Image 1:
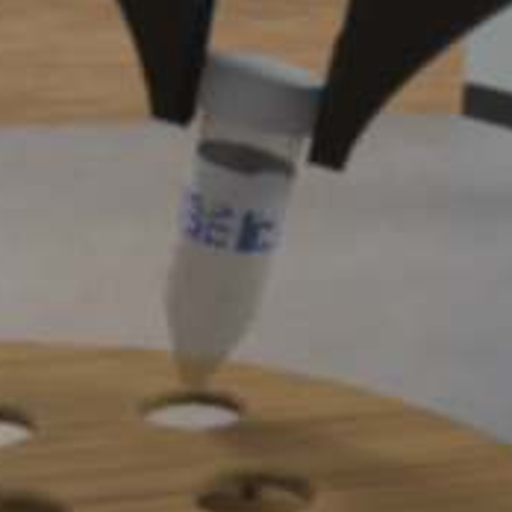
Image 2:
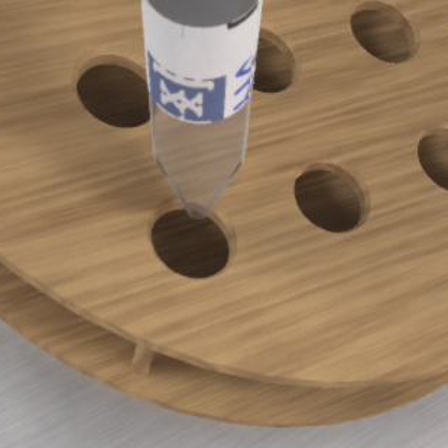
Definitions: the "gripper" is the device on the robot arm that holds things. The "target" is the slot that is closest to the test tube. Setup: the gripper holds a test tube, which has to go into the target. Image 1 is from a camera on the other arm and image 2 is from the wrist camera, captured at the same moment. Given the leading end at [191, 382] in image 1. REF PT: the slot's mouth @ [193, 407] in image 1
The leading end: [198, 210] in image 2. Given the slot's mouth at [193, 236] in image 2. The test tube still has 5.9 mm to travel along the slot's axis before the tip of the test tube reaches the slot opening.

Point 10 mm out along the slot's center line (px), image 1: [193, 359]
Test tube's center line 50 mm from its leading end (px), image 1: [251, 138]
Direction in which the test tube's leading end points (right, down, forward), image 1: [-0.25, 0.90, 0.35]
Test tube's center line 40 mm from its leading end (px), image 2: [201, 22]
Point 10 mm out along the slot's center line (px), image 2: [203, 206]
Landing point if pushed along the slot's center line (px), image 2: [192, 228]
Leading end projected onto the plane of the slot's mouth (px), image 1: [191, 410]
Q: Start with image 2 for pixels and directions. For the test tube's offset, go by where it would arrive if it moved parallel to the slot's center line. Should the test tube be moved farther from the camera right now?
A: No
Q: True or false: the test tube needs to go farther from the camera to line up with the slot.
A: False
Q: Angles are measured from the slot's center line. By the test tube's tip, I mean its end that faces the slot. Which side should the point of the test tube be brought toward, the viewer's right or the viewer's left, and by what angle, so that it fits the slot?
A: The viewer's left, 12.5°
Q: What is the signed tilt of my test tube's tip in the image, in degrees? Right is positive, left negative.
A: 12.5°
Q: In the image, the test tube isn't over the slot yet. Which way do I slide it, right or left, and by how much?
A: Right, 0.7 mm
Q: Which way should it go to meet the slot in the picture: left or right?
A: Right
